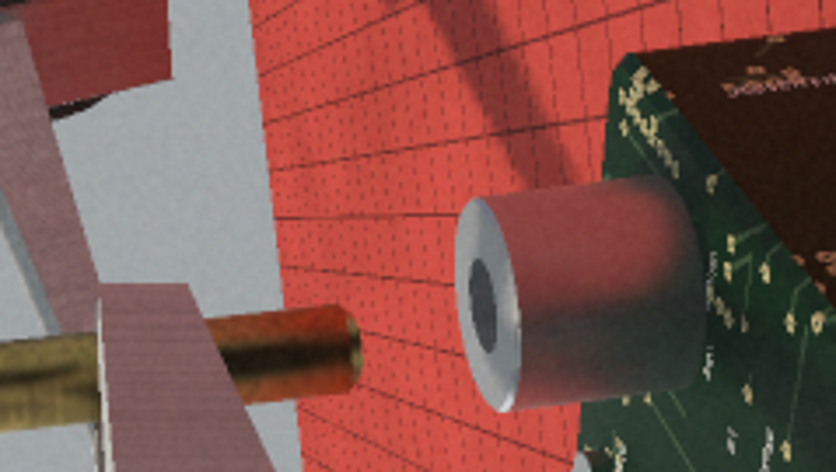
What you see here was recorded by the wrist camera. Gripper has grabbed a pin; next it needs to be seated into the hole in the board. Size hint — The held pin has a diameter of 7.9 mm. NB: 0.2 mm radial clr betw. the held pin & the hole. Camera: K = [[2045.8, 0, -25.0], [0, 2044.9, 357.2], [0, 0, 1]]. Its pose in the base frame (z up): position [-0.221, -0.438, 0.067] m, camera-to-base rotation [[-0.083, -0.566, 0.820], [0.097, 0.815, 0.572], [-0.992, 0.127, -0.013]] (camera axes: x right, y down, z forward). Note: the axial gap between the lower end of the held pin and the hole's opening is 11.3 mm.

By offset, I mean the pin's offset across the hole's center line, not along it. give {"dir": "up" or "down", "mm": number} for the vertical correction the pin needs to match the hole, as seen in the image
{"dir": "up", "mm": 2}
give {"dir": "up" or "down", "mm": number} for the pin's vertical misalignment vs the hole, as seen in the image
{"dir": "down", "mm": 2}
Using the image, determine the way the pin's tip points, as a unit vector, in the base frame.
[0.00, 0.02, -1.00]
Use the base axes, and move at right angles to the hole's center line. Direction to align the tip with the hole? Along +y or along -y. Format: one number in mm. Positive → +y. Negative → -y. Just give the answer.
-2
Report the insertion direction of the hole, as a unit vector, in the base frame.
[0.00, 0.00, -1.00]
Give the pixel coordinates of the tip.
(355, 347)
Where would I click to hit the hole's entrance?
(483, 305)
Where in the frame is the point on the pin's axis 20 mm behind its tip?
(127, 372)
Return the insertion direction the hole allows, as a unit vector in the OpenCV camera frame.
[0.99, -0.13, 0.01]
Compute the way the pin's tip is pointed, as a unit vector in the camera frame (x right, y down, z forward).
[0.99, -0.11, 0.02]
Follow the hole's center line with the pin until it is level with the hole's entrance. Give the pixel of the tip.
(484, 330)
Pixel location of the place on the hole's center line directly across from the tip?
(353, 322)
